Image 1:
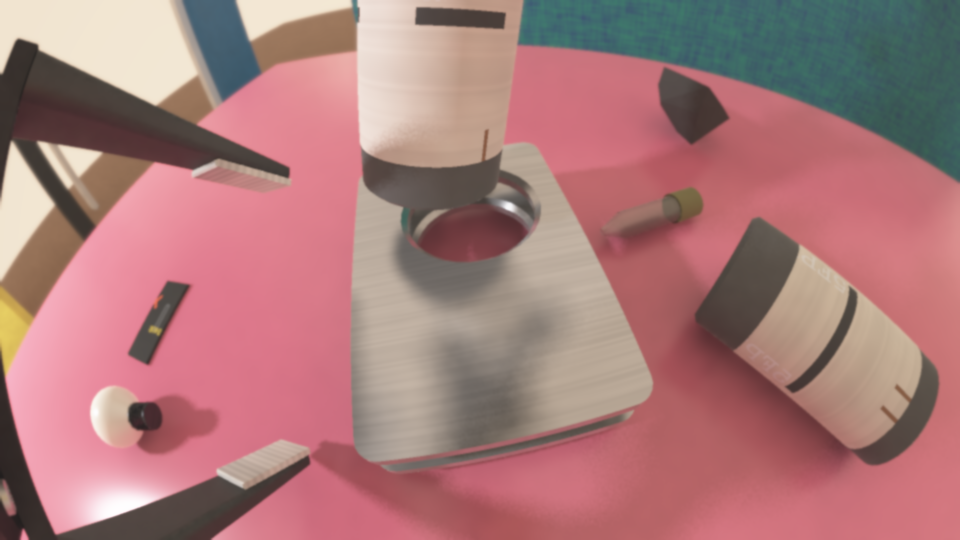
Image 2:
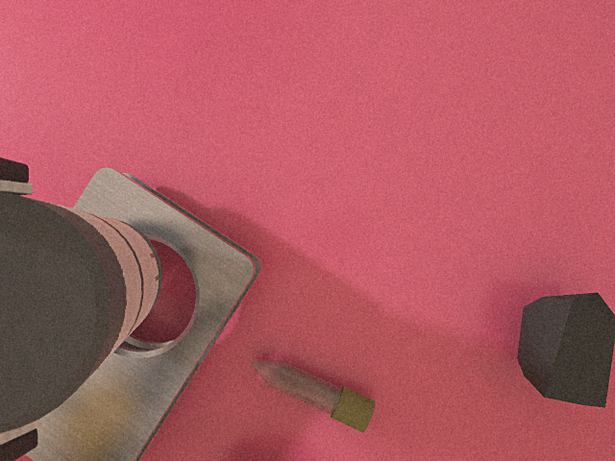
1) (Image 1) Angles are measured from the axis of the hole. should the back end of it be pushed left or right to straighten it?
left
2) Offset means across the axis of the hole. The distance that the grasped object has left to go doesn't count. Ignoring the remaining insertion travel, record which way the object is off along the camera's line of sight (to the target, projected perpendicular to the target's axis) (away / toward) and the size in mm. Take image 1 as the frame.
Away, 2.2 mm
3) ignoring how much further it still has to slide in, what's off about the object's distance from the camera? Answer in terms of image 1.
it's too far
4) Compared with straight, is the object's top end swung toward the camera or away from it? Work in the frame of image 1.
The top end is swung away from the camera.
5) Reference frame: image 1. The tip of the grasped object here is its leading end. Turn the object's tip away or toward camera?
away
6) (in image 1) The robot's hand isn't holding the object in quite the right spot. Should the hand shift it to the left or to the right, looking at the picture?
It should shift it to the right.
